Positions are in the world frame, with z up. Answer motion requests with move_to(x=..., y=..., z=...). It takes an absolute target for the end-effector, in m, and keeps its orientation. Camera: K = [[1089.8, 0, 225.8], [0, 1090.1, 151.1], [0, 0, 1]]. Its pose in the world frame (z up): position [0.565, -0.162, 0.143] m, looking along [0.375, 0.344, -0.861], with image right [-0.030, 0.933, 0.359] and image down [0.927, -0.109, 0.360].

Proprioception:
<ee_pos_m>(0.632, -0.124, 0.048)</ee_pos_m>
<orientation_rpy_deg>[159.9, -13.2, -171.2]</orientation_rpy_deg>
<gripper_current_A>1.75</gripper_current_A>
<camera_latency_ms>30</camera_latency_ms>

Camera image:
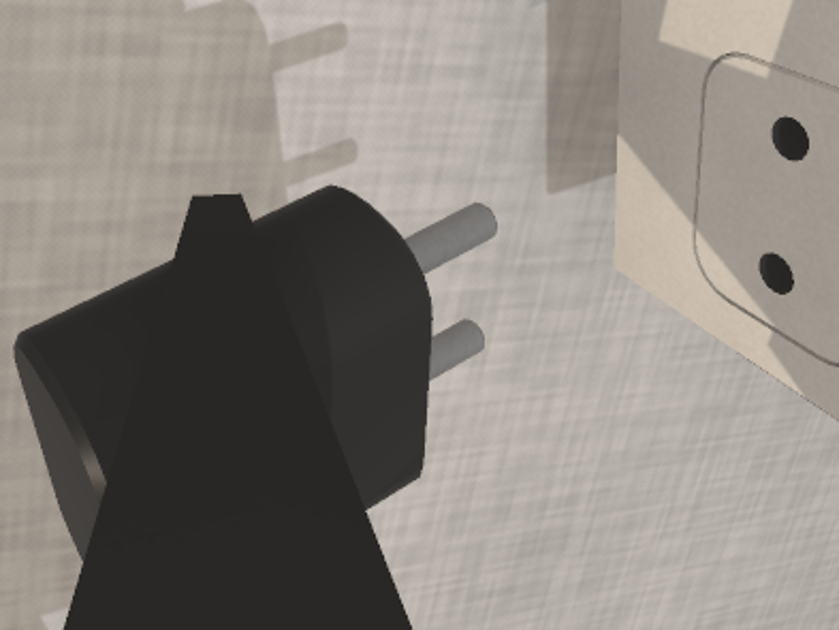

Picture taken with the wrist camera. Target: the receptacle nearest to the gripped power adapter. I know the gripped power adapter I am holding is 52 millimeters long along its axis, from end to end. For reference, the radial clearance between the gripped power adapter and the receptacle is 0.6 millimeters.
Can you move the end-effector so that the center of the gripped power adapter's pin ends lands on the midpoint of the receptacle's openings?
move_to(x=0.626, y=-0.084, z=0.053)
